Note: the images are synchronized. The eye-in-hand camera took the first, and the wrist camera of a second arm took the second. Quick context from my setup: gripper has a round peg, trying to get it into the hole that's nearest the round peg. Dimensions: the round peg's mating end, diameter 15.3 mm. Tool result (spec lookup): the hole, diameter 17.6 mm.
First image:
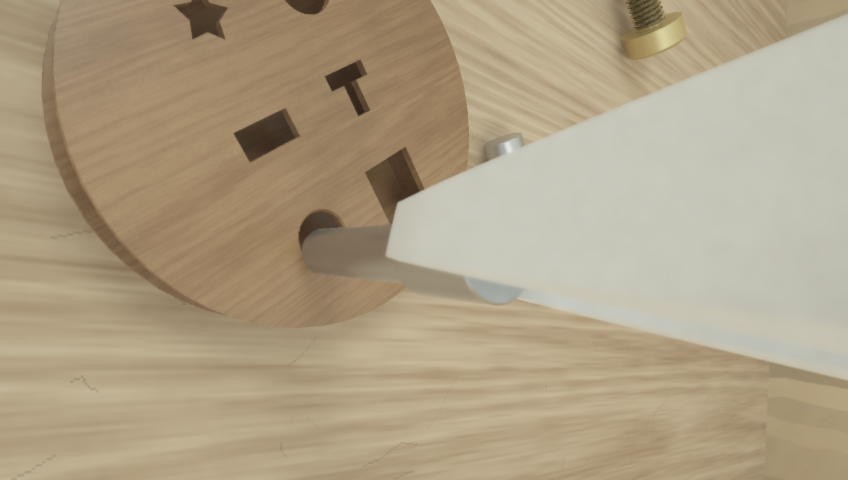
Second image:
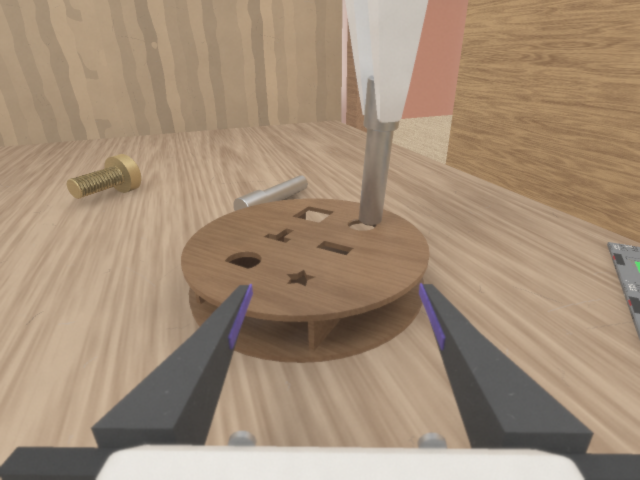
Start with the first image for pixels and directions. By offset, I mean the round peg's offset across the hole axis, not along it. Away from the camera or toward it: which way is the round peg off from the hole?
toward
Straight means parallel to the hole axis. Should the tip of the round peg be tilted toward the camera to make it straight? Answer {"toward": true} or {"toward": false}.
{"toward": true}
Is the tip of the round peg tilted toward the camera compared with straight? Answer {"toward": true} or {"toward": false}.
{"toward": false}
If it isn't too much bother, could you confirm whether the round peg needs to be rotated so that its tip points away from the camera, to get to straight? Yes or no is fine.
No
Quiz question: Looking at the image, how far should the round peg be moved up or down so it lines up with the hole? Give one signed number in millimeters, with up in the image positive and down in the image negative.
+5.0 mm
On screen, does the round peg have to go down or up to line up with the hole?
Up
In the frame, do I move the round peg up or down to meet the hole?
up
